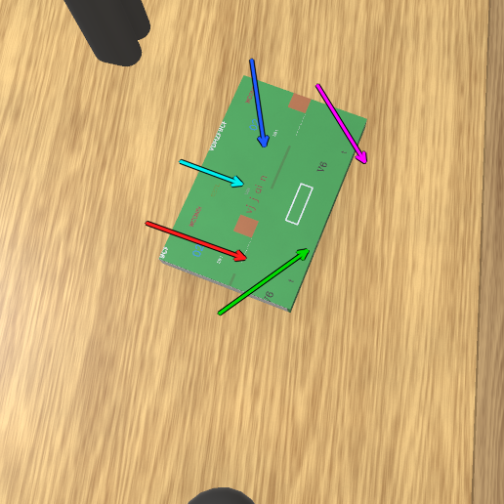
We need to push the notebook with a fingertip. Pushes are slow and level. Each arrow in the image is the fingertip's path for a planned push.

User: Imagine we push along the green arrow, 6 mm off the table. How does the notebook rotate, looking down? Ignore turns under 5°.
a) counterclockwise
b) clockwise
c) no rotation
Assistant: a
